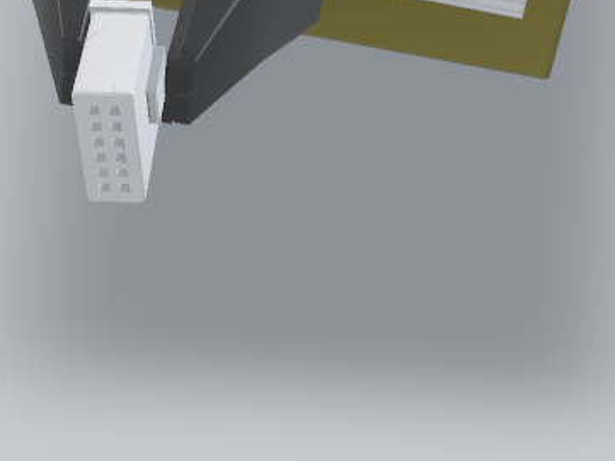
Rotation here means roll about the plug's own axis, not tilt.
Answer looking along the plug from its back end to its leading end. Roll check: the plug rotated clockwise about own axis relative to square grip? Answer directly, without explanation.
yes

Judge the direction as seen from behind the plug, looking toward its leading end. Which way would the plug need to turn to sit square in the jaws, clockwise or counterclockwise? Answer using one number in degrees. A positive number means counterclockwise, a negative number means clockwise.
+9

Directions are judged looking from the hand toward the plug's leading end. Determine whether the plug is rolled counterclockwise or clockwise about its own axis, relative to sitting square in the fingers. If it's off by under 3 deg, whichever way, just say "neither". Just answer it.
clockwise
